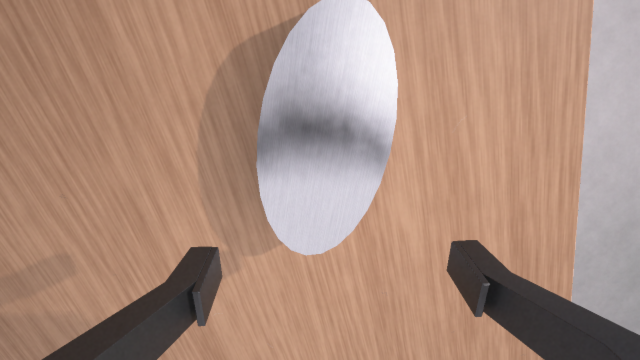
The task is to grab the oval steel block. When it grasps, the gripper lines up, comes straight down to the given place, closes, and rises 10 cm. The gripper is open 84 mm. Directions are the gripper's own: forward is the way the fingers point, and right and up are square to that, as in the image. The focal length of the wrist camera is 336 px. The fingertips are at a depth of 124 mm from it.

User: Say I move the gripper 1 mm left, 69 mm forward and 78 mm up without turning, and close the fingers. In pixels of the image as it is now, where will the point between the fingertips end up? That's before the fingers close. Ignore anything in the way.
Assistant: (323, 31)

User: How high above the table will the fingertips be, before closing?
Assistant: 15 mm

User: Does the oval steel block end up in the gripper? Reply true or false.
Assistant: false
